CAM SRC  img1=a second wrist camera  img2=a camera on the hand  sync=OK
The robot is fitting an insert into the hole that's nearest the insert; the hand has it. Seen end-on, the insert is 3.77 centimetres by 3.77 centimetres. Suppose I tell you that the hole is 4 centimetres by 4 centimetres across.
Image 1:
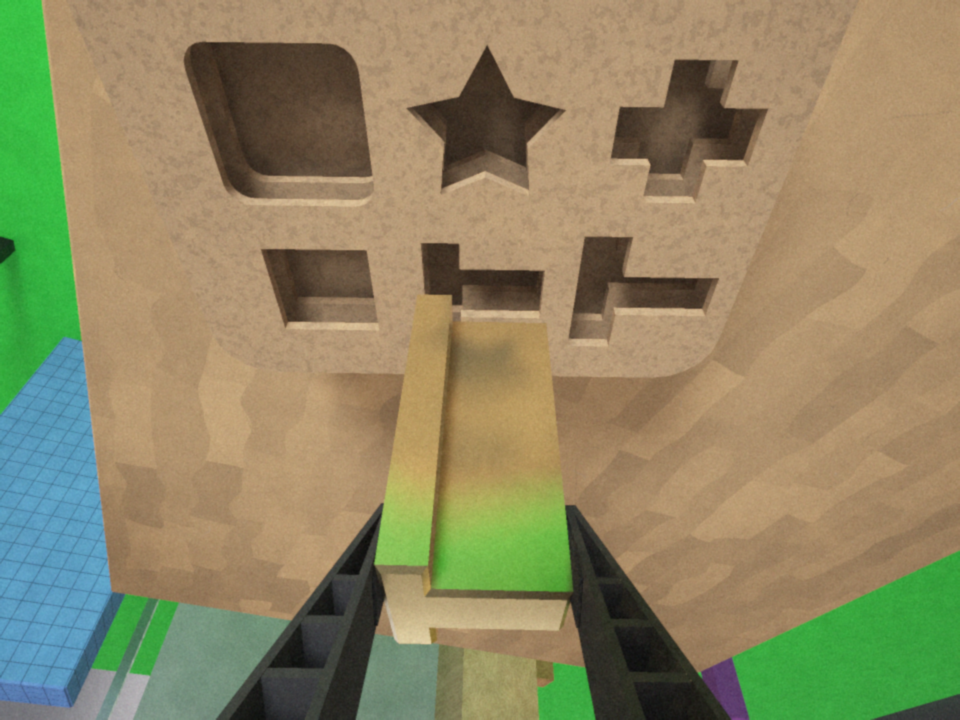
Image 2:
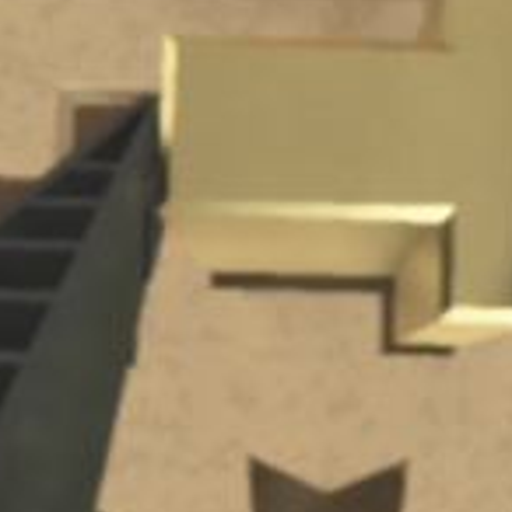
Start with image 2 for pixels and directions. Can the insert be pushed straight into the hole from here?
Yes. It's lined up and straight, so slide it straight in.
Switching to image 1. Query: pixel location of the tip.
(482, 341)
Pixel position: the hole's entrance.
(483, 294)
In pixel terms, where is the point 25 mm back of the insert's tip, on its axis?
(481, 402)
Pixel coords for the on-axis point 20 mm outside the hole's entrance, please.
(482, 333)
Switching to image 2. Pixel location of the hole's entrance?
(334, 230)
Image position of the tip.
(336, 214)
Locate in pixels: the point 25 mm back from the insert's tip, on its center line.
(339, 194)
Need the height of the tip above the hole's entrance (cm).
2.35 cm
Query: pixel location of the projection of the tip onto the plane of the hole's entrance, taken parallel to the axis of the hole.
(334, 229)
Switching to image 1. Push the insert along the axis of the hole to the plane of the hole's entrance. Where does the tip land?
(483, 294)
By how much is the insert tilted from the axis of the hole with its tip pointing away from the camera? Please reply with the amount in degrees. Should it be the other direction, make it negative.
-0.2
